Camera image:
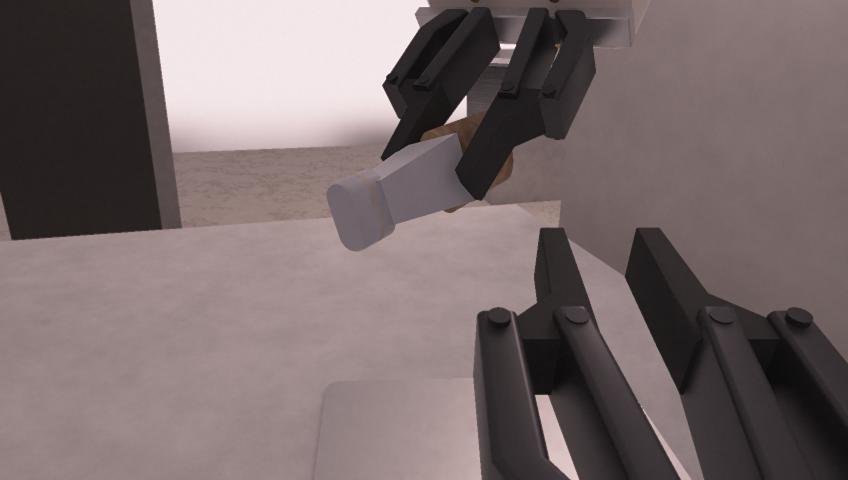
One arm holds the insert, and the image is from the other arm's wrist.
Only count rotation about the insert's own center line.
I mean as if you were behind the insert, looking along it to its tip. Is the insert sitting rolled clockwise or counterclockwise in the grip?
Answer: Clockwise

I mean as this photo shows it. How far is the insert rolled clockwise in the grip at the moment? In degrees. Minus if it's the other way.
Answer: -19

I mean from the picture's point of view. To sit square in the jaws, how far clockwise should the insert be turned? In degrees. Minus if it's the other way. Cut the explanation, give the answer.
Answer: +19

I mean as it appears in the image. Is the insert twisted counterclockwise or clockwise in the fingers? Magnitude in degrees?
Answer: 19 degrees counterclockwise
